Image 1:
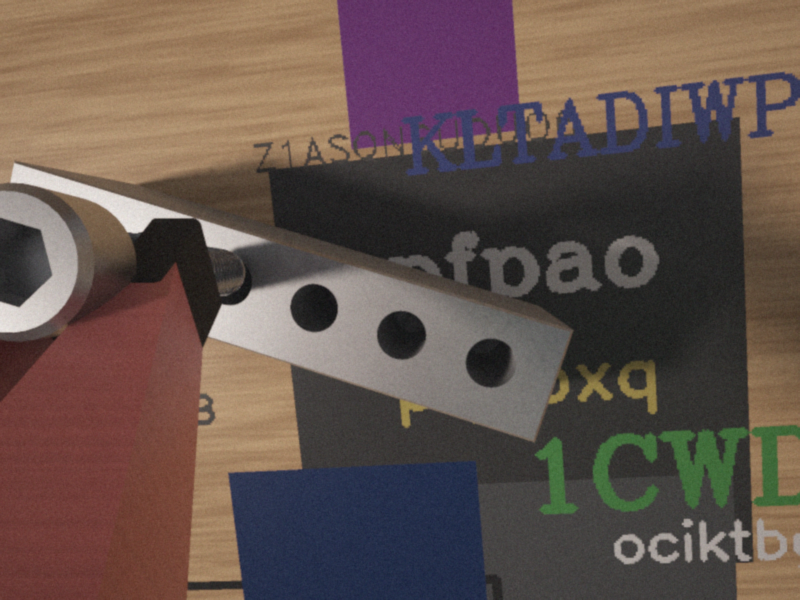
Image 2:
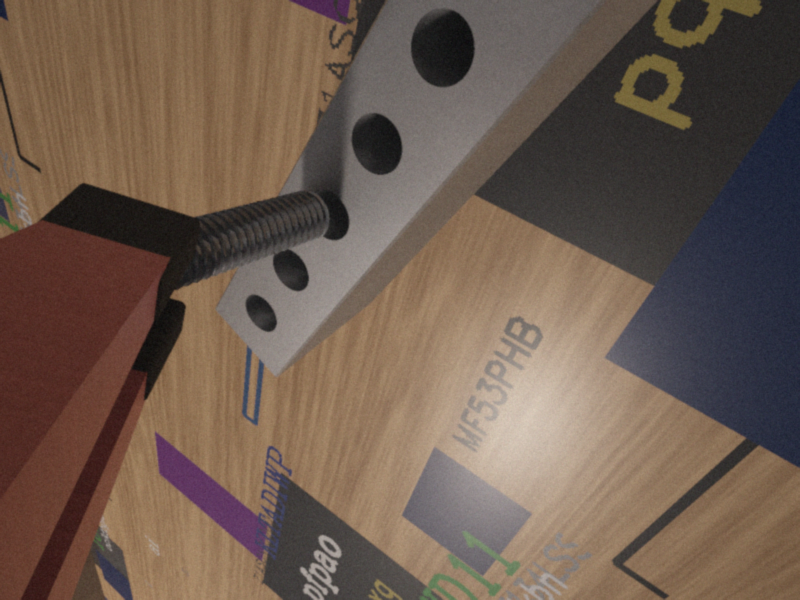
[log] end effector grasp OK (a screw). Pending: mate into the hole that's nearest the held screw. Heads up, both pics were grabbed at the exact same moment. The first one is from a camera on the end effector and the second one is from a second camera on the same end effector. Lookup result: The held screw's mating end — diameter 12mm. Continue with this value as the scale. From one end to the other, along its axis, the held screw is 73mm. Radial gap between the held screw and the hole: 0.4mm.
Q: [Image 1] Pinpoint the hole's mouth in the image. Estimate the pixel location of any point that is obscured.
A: (228, 281)

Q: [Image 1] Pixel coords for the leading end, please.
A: (223, 272)

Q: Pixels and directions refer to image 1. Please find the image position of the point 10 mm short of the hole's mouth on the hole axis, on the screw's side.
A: (211, 284)

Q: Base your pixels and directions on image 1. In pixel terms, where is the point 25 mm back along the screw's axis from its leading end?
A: (182, 270)

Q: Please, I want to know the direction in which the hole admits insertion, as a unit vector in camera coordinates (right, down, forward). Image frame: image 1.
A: [0.10, -0.10, 0.99]

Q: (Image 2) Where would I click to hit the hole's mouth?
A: (327, 215)

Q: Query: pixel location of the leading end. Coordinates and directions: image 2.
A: (311, 214)

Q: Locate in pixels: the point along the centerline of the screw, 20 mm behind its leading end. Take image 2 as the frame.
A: (245, 234)

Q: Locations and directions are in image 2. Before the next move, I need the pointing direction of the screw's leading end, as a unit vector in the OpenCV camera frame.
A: [0.54, -0.33, 0.77]

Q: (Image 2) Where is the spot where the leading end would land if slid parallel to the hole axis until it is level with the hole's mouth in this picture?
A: (319, 210)

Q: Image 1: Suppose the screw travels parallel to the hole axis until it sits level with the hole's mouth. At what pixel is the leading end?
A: (228, 272)

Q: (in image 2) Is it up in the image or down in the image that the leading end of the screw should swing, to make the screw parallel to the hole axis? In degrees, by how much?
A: 7 degrees up

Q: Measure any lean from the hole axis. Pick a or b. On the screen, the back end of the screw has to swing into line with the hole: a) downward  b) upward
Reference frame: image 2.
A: a

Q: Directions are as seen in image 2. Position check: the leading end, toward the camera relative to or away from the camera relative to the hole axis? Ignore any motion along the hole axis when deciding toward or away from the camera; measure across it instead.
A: Away

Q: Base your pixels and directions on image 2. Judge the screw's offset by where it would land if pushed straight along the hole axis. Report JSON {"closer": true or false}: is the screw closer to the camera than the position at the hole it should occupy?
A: {"closer": false}

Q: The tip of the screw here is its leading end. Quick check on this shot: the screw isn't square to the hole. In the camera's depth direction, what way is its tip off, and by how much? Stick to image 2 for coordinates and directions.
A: Away from the camera, 2°

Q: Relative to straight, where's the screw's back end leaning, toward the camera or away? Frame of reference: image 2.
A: It's leaning toward the camera.
